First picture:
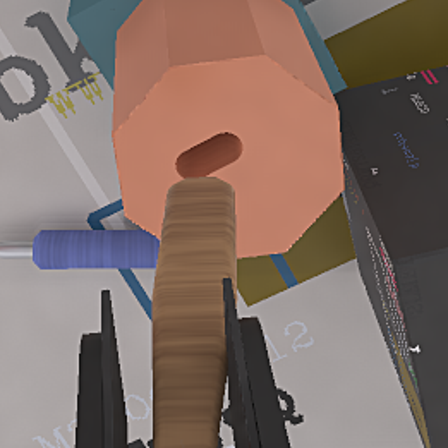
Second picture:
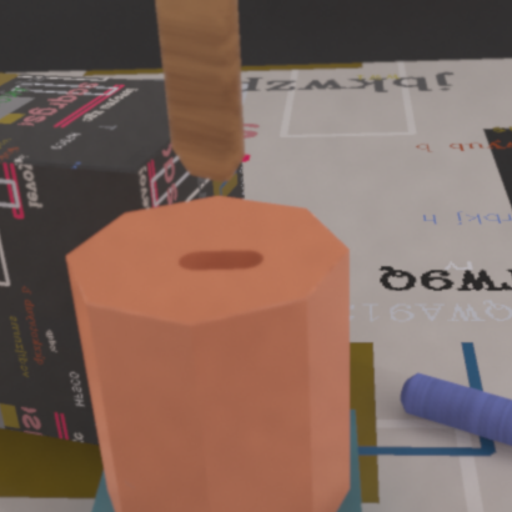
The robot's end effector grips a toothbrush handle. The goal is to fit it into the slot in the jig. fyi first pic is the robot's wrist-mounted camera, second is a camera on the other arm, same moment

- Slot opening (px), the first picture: (209, 156)
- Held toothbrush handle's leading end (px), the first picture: (201, 184)
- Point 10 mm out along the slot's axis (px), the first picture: (213, 185)
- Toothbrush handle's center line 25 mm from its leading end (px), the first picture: (196, 259)
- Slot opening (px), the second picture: (220, 260)
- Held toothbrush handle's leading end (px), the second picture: (210, 173)
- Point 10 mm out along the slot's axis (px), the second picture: (216, 202)
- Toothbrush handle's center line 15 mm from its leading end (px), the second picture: (202, 77)
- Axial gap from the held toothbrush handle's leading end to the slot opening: 16.7 mm
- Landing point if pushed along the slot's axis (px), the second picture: (218, 275)
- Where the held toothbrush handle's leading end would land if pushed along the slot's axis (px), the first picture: (195, 135)

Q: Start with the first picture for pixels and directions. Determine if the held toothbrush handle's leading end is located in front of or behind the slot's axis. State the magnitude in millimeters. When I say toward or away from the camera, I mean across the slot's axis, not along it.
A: In front, 4.8 mm

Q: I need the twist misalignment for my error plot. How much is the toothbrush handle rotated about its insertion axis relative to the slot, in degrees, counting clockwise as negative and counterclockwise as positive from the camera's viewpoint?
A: -25.3°

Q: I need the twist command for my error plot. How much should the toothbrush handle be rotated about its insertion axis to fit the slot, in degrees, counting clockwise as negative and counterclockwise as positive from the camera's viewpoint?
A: 25.3°

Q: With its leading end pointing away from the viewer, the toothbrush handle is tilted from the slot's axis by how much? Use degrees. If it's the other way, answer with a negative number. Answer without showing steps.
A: 8.1

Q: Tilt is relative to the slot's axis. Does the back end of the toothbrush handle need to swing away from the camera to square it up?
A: Yes

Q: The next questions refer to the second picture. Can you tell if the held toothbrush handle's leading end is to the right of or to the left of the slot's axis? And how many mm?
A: Left, 0.5 mm

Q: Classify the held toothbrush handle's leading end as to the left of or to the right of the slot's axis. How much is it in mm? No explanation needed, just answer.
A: Left, 0.5 mm
